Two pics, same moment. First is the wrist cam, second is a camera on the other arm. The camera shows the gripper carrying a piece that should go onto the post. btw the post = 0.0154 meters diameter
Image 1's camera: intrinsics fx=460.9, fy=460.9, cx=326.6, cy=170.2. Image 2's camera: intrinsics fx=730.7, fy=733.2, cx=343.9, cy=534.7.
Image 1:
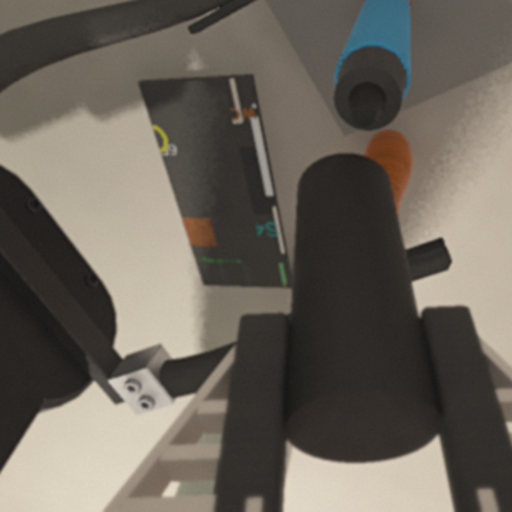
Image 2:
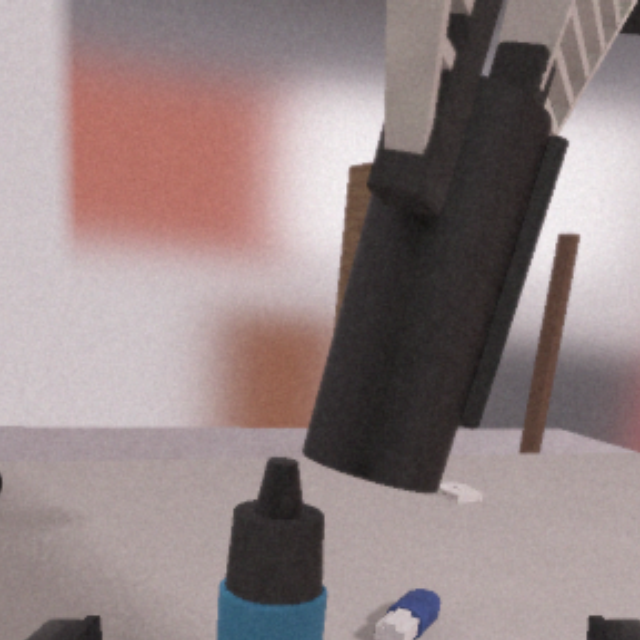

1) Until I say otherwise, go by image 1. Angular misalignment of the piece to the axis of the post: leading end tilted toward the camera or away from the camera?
Toward
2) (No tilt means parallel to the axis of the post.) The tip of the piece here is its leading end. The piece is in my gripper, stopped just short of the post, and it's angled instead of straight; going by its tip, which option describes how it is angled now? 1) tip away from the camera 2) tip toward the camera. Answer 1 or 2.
2
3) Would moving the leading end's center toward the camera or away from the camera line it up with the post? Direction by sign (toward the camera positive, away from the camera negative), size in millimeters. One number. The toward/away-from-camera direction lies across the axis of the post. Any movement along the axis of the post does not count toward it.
16.1
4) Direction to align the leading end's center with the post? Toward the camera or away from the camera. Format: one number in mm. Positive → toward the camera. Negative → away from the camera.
16.1
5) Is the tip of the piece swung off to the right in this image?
No.
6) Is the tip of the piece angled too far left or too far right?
Too far left
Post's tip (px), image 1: (364, 115)
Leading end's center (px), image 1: (344, 190)
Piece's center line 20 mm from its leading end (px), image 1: (350, 265)
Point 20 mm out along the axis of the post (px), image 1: (352, 168)
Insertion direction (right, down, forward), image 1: [0.15, -0.50, 0.85]
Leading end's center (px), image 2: (369, 472)
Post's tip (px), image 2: (283, 460)
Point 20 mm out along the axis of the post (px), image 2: (293, 321)
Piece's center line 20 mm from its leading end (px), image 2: (412, 324)
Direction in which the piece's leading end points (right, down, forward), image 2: [-0.27, 0.94, 0.21]
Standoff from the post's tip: 2.0 mm
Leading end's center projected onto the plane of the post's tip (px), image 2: (368, 486)
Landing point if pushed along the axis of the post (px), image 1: (345, 185)
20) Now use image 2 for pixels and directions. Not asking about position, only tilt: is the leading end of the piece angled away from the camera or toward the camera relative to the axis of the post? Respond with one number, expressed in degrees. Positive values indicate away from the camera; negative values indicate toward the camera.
-5.9
